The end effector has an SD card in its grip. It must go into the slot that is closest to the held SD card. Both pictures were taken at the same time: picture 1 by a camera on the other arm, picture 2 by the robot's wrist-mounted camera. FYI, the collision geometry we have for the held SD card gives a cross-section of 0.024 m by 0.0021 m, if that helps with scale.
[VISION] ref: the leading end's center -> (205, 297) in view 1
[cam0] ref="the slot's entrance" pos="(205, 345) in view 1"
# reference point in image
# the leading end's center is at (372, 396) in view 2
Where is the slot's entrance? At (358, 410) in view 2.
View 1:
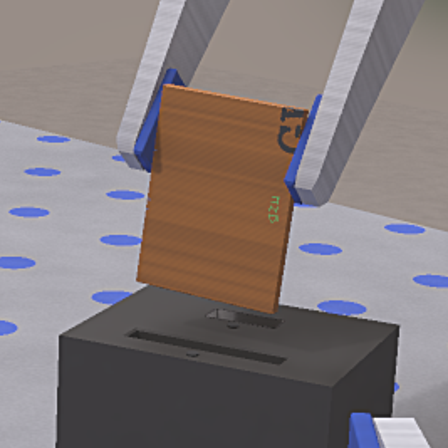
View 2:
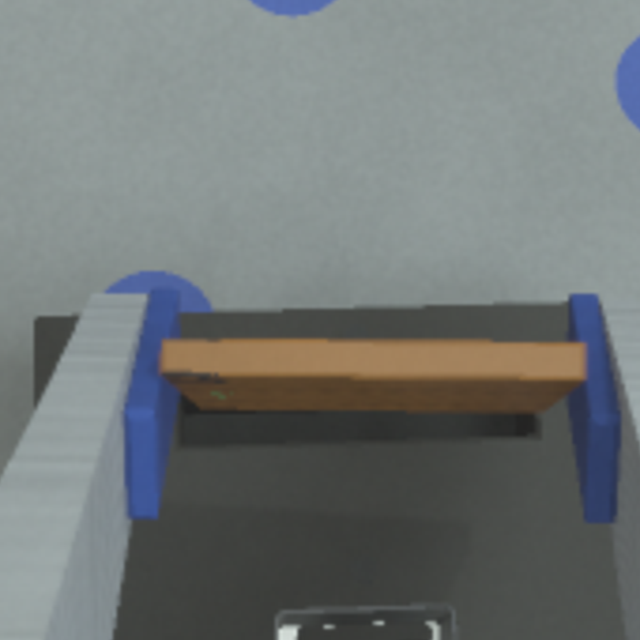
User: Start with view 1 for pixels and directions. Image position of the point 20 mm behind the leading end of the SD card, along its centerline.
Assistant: (223, 172)

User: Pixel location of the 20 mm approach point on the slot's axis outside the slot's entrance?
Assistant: (212, 223)

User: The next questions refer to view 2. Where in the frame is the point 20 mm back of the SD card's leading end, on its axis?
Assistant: (373, 374)

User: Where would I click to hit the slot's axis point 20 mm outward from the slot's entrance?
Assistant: (371, 357)

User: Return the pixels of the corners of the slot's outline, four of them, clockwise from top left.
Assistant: (179, 385), (533, 375), (537, 434), (179, 445)

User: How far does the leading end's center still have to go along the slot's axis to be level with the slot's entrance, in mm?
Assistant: 7.9 mm

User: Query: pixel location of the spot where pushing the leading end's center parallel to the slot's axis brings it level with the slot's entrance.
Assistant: (367, 414)

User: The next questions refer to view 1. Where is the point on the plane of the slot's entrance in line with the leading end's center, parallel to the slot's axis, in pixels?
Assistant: (202, 344)

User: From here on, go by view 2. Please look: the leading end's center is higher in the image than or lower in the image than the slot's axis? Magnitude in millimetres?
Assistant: 0.3 mm lower

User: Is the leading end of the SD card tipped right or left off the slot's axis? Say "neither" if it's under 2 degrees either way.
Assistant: Right

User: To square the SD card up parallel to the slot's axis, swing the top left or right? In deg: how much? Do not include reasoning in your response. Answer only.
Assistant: 2.7 degrees right

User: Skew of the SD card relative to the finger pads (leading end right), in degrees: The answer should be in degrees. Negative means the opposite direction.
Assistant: 0.0

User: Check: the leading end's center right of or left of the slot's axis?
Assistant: Right

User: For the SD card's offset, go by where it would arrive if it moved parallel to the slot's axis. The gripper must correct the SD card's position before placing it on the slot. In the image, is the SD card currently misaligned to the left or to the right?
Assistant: To the right

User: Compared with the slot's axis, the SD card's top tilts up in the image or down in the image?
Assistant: Down

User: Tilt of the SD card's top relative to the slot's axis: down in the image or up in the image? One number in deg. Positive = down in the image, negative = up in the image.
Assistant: 6.4

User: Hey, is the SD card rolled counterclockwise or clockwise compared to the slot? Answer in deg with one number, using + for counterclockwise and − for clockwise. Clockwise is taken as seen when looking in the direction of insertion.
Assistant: -2.7

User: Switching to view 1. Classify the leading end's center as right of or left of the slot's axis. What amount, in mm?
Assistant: 0.5 mm left
